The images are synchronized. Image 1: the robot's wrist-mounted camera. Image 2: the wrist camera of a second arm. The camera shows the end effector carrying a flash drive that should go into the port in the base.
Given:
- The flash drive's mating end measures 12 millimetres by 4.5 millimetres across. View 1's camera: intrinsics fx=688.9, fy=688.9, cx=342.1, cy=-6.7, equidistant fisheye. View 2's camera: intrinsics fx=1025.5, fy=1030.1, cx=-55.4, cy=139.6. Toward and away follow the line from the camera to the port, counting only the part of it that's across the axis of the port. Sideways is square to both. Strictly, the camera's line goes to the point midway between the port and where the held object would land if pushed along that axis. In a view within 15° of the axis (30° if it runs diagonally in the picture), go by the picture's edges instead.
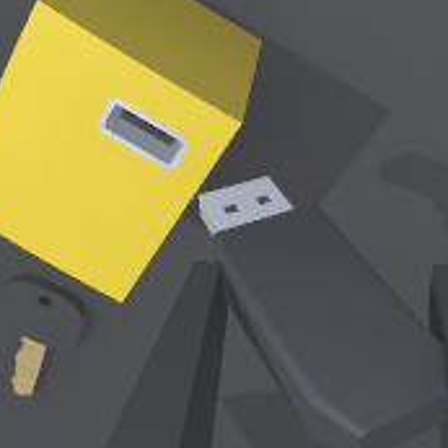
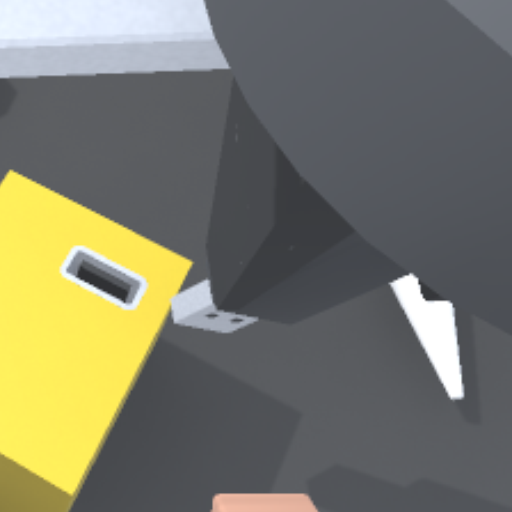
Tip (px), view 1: (234, 195)
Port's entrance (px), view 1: (143, 134)
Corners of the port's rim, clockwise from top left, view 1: (115, 103), (184, 143), (170, 165), (102, 126)
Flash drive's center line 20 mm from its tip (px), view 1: (288, 273)
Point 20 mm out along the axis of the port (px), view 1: (109, 205)
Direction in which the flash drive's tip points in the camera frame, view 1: [-0.49, -0.32, 0.81]
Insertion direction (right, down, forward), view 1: [-0.02, -0.29, 0.96]
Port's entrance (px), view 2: (103, 277)
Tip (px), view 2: (198, 316)
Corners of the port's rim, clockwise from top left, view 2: (78, 249), (142, 282), (130, 305), (65, 271)
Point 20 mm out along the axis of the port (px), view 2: (121, 221)
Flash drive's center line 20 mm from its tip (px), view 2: (285, 274)
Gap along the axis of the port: 3.0 mm
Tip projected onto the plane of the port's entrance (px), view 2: (195, 323)
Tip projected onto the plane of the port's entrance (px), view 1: (236, 185)
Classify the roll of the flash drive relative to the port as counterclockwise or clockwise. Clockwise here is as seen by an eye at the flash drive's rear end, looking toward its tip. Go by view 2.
Counterclockwise
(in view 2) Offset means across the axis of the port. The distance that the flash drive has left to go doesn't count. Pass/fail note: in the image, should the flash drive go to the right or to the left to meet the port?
To the left
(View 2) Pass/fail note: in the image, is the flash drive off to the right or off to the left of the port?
Off to the right
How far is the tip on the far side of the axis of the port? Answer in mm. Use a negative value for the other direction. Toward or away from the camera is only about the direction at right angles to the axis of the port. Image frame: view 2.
-1.2
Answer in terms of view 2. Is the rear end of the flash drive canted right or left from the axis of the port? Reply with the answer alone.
Right
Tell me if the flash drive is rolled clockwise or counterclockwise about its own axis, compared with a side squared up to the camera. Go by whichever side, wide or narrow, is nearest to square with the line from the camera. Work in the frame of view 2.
Clockwise
